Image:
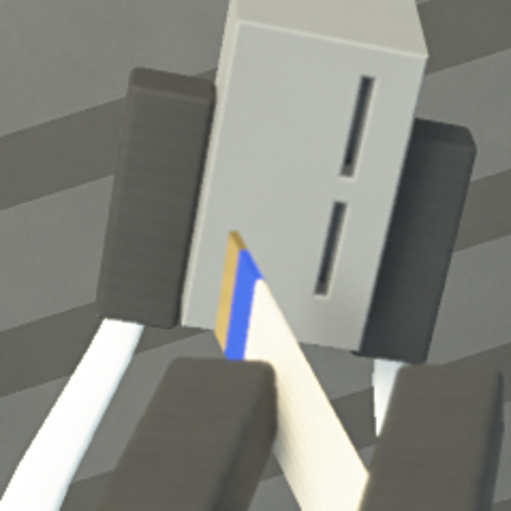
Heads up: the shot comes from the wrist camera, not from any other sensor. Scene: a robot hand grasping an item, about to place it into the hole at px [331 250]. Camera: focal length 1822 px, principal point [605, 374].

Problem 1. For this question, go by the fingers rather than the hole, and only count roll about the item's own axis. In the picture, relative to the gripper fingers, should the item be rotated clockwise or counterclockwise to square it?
It should be rotated counterclockwise.
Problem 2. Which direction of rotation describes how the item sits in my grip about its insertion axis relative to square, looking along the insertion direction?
Clockwise
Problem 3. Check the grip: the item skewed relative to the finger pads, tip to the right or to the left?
left
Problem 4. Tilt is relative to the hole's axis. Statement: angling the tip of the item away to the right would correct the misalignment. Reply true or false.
true
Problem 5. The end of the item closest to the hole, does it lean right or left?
It leans left.
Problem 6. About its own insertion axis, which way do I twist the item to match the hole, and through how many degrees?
Clockwise, through 3 degrees.
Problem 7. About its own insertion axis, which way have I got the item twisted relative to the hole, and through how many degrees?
Counterclockwise, through 3 degrees.
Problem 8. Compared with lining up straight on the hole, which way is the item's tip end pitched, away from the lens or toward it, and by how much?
Toward the lens, 5°
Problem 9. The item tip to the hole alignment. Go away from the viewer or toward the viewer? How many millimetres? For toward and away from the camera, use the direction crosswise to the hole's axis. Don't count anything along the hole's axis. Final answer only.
away, 10.8 mm
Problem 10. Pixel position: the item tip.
[226, 282]
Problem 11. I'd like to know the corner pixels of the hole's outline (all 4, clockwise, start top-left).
[335, 202], [347, 204], [327, 297], [315, 295]
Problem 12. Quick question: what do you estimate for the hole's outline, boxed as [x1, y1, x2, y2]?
[315, 202, 347, 297]
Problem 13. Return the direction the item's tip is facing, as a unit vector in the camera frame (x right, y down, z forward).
[-0.41, -0.55, 0.72]
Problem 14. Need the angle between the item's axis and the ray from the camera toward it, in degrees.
35°
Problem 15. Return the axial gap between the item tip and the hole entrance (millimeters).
27.2 mm
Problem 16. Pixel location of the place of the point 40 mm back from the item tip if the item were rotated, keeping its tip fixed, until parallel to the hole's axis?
[225, 499]
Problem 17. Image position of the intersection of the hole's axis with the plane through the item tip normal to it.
[342, 364]
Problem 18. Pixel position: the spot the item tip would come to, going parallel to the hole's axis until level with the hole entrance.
[226, 173]
